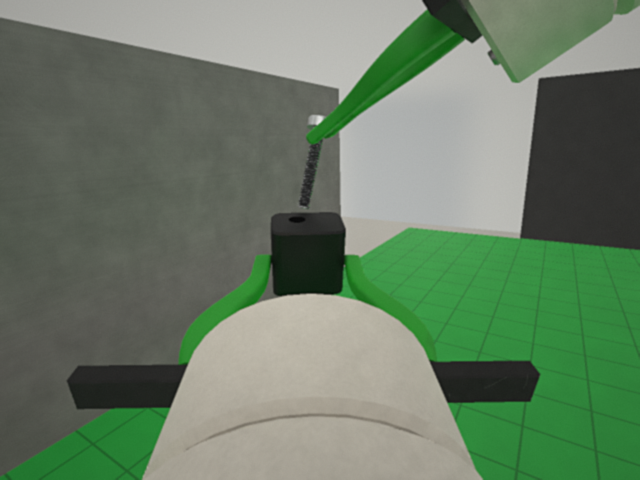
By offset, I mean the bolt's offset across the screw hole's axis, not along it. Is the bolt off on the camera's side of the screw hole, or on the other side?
the other side

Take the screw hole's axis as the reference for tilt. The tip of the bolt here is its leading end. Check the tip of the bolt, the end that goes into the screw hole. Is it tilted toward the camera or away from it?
Toward the camera

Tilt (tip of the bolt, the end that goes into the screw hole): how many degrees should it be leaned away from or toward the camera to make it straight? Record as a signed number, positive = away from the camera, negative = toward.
25°

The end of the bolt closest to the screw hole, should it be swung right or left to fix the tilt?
It should be swung right.

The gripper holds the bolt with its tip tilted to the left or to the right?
The tip is tilted to the left.

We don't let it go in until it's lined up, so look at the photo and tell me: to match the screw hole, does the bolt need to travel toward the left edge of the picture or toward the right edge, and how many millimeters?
Toward the left edge, 2.7 mm

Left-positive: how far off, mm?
-2.7 mm

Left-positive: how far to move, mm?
2.7 mm
